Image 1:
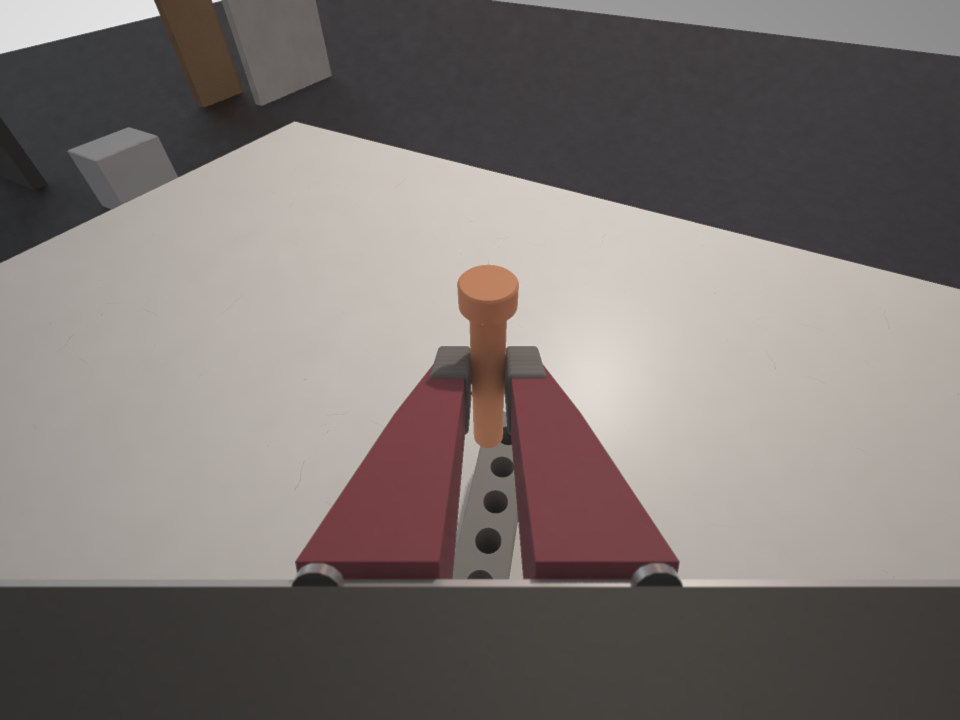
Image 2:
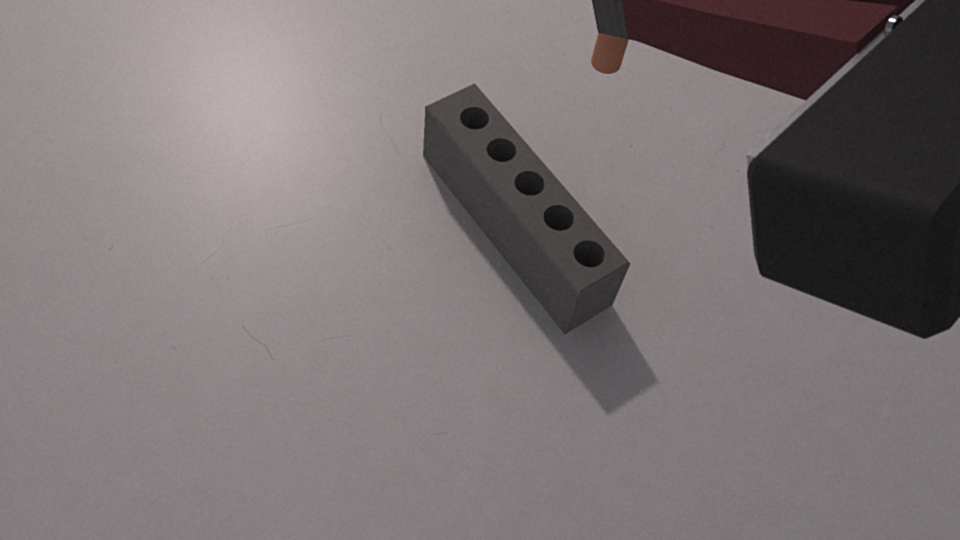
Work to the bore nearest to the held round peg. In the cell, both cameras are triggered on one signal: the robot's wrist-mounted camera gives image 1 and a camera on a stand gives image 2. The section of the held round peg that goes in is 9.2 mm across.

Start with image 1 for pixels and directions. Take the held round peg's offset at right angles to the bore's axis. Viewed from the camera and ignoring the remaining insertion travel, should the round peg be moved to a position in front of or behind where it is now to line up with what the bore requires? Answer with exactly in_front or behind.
behind
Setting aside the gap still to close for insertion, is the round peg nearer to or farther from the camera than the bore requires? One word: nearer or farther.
nearer
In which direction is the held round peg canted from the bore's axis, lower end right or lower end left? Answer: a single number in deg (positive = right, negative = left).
0
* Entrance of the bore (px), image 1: (488, 540)
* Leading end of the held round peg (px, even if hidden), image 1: (488, 437)
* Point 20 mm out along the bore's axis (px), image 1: (488, 521)
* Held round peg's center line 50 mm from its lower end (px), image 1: (488, 323)
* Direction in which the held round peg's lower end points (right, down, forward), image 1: [0.00, 0.68, 0.73]
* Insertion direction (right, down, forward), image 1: [0.00, 0.68, 0.73]
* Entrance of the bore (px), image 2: (558, 217)
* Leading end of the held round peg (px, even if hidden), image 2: (605, 64)
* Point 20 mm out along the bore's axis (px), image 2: (567, 187)
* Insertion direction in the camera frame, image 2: [-0.08, 0.51, 0.86]
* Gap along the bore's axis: 85.3 mm
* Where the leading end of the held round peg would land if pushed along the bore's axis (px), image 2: (561, 219)
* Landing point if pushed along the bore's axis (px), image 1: (488, 543)
